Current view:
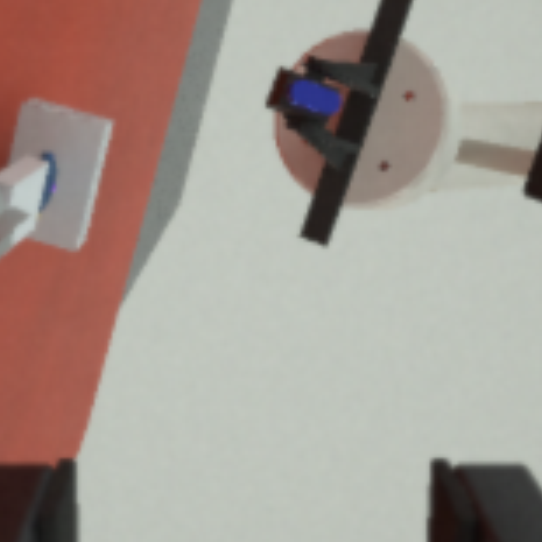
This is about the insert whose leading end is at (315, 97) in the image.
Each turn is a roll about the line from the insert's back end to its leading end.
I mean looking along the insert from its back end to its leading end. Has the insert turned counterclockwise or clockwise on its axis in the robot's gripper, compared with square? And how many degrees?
Counterclockwise, 2°
